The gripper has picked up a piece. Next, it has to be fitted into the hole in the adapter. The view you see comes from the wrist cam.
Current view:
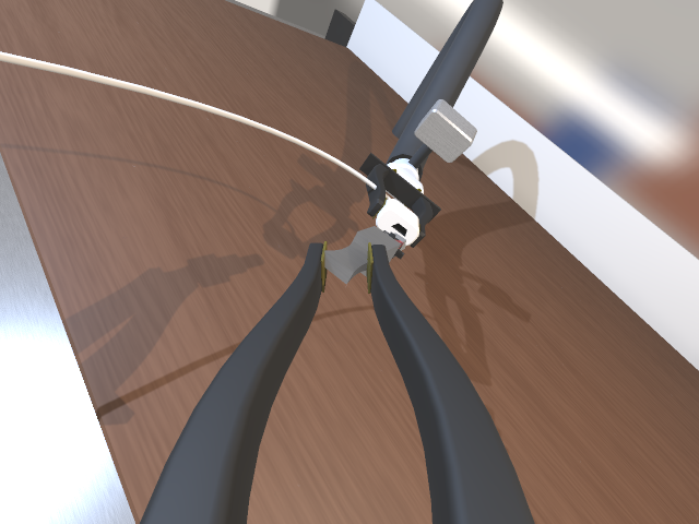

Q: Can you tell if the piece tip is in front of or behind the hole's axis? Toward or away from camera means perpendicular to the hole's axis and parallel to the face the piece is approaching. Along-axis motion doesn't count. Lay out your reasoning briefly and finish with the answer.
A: Tip at [400, 239], hole at [400, 229]
Gap along the axis ≈ 26.6 mm
Pushed straight in, it lands at [401, 223]
Its miss has a component of 5.4 px toward the viewer
Scale that way ≈ 1.29 px/mm
Offset = 5.4 / 1.29 = 4.2 mm
=> In front

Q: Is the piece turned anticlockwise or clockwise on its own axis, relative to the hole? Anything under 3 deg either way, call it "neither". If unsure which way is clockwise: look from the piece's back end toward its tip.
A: Anticlockwise

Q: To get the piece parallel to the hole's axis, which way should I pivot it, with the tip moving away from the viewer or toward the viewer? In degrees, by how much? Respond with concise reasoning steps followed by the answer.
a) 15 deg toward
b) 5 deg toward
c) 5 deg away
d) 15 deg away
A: Tip at [400, 239]
50 mm back along its center line: [368, 253]
If it were straight, that would be at [396, 282]
The difference has a component of 22.3 px toward the viewer
At about 1.76 px/mm, that's 22.3 / 1.76 = 12.7 mm
Its back end leans asin(12.7 / 50) = 15° that way, so its tip points away from the viewer
=> a

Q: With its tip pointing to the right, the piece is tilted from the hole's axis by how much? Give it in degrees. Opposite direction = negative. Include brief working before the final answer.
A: Tip at [400, 239]
50 mm back along its center line: [368, 253]
If it were straight, that would be at [396, 282]
The difference has a component of 30.1 px to the left
At about 2.07 px/mm, that's 30.1 / 2.07 = 14.5 mm
Its back end leans asin(14.5 / 50) = 17° that way, so its tip points to the right
=> 17
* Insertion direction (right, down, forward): [0.19, -0.49, 0.85]
